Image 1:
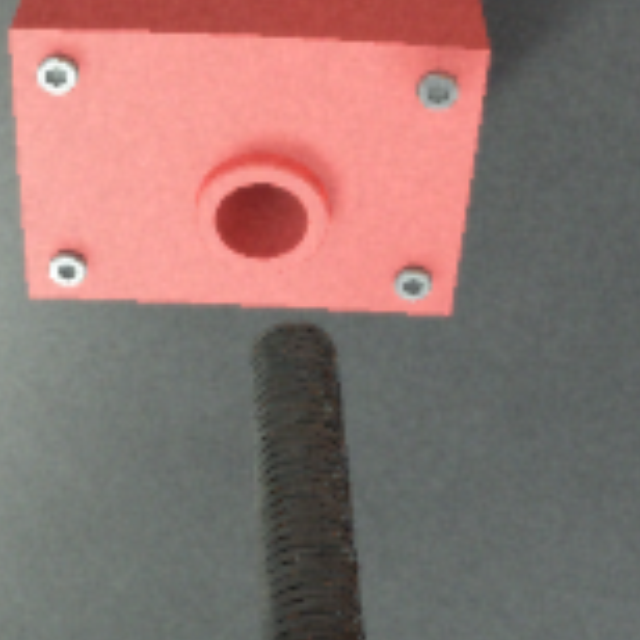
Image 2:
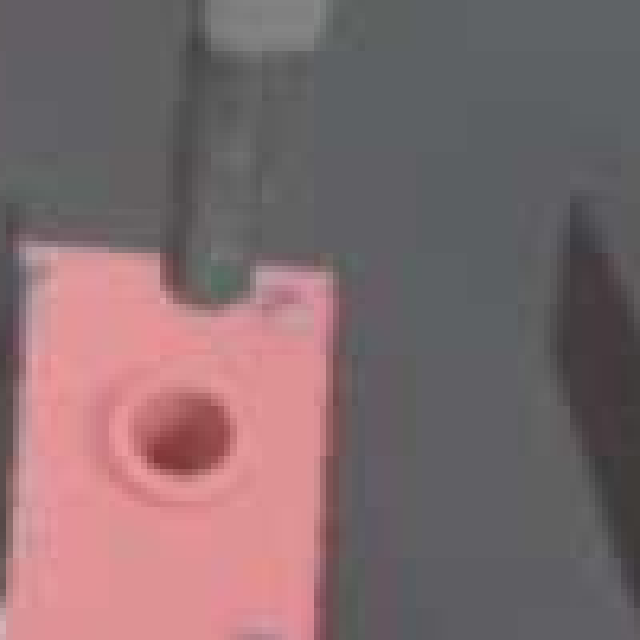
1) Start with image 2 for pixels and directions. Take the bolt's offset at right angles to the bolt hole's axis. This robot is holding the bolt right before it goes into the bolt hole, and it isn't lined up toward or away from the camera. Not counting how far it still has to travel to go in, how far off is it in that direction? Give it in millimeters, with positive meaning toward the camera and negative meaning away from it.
-4 mm
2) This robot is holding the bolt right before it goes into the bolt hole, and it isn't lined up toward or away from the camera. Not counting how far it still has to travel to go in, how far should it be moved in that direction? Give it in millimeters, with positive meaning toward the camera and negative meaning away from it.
+4 mm
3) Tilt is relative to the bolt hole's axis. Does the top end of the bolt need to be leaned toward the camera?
Yes
